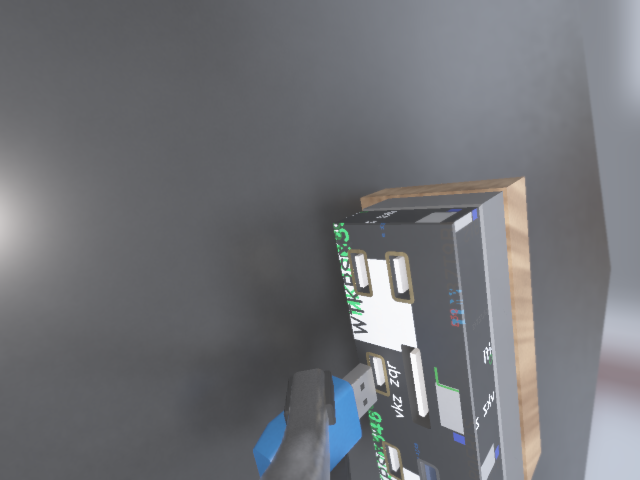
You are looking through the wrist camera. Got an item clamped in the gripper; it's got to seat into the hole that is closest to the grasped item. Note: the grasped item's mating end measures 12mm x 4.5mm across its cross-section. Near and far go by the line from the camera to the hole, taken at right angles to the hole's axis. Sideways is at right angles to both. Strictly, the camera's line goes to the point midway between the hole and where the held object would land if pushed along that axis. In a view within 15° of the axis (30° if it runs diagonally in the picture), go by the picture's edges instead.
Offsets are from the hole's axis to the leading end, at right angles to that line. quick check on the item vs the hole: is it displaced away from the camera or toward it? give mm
away from the camera, 2.3 mm
